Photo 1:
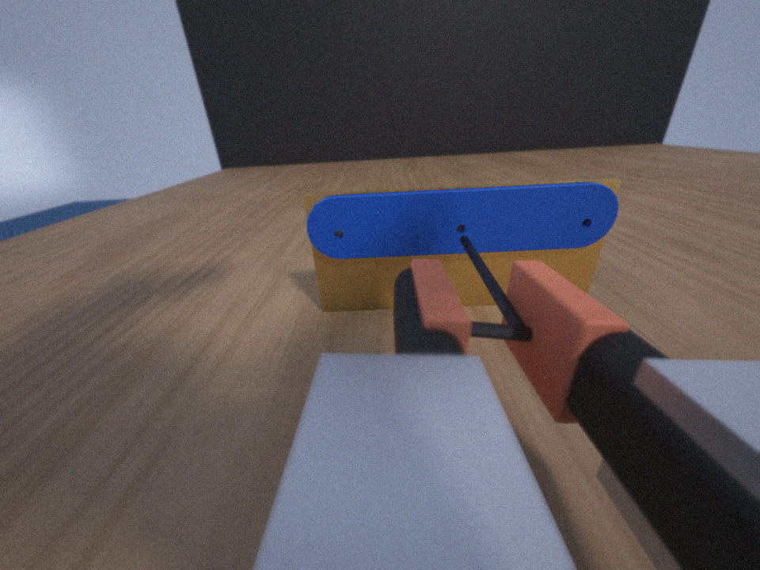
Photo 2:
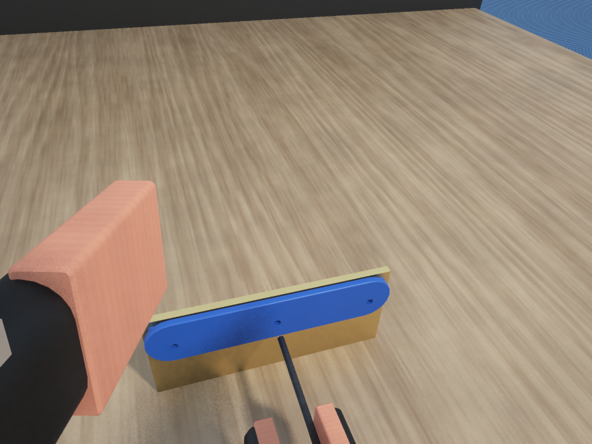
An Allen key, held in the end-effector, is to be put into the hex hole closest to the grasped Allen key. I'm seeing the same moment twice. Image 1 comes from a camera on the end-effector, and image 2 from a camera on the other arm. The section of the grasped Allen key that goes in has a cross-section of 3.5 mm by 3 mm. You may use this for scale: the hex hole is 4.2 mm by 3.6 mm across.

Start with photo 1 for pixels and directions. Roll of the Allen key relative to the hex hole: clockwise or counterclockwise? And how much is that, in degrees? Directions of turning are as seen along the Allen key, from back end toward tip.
Hard to tell from this view: somewhere between 25.0 degrees clockwise and 4.0 degrees counterclockwise. A closer look or another angle would help.
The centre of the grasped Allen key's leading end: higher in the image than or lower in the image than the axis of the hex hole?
lower
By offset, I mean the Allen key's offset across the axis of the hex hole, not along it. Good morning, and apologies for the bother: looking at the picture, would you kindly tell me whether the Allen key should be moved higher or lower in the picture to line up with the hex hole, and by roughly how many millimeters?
Higher, by 1.6 mm
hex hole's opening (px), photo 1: (461, 229)
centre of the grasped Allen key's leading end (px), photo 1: (463, 239)
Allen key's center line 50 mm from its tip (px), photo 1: (505, 307)
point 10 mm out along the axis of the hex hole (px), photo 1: (466, 237)
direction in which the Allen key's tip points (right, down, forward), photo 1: [0.02, -0.47, 0.88]
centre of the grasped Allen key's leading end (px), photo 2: (280, 337)
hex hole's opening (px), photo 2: (277, 322)
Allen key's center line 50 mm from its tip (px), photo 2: (313, 434)
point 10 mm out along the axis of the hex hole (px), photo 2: (283, 338)
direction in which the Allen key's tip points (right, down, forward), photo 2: [-0.29, -0.62, 0.73]
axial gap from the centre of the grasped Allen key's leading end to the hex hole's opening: 8.0 mm
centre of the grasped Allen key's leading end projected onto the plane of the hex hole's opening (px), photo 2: (276, 325)
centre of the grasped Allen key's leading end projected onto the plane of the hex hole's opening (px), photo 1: (459, 232)
